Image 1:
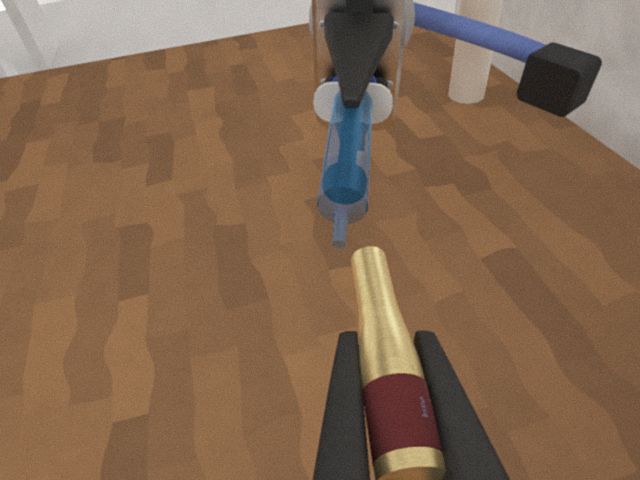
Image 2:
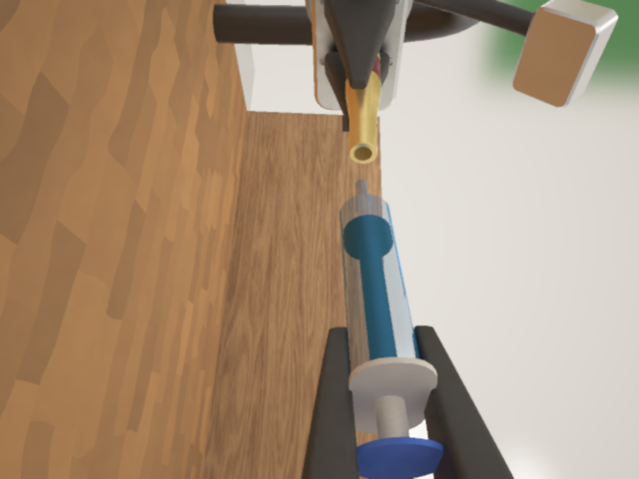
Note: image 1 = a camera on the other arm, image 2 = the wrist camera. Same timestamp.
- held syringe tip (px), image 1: (338, 244)
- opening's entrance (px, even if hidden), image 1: (368, 258)
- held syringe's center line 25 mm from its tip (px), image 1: (343, 197)
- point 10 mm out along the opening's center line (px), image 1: (364, 238)
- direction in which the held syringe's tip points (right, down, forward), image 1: [-0.10, 0.73, -0.67]
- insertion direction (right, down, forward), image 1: [0.06, 0.68, -0.73]
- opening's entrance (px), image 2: (363, 153)
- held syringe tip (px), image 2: (360, 183)
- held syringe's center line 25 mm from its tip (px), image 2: (365, 223)
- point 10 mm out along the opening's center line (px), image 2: (362, 170)
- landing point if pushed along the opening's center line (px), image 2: (360, 170)
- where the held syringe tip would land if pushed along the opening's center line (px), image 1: (340, 260)
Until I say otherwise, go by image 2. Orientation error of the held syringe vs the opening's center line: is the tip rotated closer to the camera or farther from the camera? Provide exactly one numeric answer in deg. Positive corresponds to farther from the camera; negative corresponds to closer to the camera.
9
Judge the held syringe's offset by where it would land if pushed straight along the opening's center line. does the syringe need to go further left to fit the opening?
no
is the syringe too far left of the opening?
yes
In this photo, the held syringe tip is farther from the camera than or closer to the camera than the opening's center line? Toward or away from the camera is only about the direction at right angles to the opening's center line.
farther
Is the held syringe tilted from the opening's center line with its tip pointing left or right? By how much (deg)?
5° left
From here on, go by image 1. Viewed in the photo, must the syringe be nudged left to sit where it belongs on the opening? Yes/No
No
